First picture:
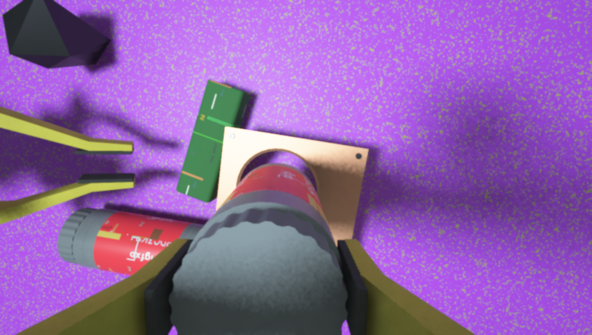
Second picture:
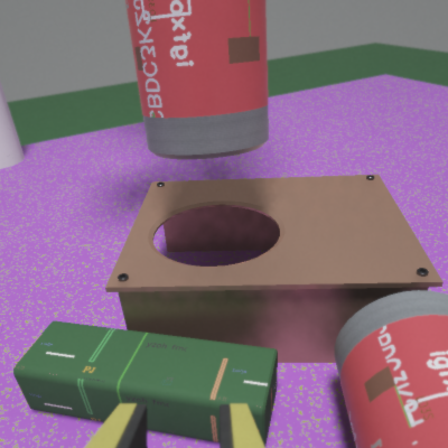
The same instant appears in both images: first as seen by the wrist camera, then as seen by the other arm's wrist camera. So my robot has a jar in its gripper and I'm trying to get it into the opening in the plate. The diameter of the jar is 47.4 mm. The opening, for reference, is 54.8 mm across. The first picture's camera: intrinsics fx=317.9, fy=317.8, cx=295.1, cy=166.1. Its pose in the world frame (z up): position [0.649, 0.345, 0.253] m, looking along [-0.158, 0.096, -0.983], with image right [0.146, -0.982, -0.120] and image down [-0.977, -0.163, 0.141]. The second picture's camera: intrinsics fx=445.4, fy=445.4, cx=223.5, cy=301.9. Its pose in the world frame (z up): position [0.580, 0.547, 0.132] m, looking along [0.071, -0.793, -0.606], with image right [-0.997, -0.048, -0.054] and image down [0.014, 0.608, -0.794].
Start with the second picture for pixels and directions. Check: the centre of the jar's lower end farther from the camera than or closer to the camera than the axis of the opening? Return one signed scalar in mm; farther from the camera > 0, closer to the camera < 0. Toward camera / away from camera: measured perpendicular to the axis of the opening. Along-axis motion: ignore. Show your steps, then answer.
The second picture: leading end at [208, 147], opening at [216, 229]
The first picture: leading end at [276, 202], opening at [277, 190]
Let g be the gap along the axis, d the offset away from the second picture's camera, and s the offset to the right in the second picture
s ≈ -0.6 mm
In the second picture it looks 32.4 mm out along the axis: 0.88 g + 0.47 d = 32.4
In the first picture it looks 4.2 mm across the axis (right is positive): 0.81 d + 0.59 s = 4.2
Solving: g = 33.8 mm, d = 5.6 mm
Final answer: 5.6
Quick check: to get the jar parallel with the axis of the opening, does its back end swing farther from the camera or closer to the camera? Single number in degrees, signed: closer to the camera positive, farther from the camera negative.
8
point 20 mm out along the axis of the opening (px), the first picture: [271, 197]
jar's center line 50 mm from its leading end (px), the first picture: [271, 231]
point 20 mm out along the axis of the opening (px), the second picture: [213, 185]
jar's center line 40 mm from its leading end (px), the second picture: [198, 28]
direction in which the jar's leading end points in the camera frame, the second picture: [0.07, 0.87, 0.49]
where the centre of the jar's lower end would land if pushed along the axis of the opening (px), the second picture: [214, 224]
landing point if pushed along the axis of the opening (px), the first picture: [285, 190]
